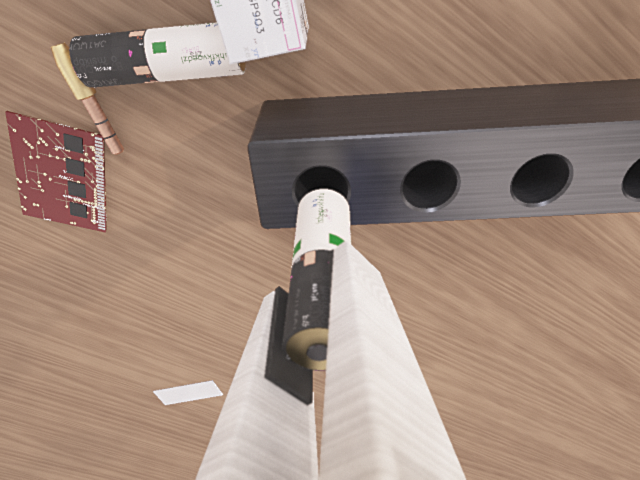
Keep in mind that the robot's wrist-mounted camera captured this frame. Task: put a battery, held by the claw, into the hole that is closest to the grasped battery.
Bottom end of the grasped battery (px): [323, 210]
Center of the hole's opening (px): [321, 192]
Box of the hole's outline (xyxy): [294, 167, 348, 215]
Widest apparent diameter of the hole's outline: 54 px
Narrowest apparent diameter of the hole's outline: 47 px
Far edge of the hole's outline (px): [321, 215]
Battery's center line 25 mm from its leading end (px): [322, 249]
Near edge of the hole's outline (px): [321, 167]
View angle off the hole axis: 30 deg
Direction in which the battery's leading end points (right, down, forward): [0.03, -0.63, 0.78]
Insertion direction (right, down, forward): [0.01, -0.60, 0.80]
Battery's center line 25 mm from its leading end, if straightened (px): [323, 247]
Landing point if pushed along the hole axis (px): [323, 200]
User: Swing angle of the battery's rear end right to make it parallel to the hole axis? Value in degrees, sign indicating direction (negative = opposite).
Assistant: +1
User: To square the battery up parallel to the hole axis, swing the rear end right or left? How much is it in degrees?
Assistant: 1 deg right
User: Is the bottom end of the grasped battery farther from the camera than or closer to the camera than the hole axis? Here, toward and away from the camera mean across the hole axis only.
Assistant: Farther
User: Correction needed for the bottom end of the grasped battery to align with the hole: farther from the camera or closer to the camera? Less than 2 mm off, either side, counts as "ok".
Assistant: Closer
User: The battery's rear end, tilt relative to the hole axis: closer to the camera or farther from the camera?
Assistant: Farther
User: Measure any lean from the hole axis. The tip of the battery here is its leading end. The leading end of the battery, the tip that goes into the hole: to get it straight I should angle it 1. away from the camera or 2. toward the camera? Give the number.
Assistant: 1
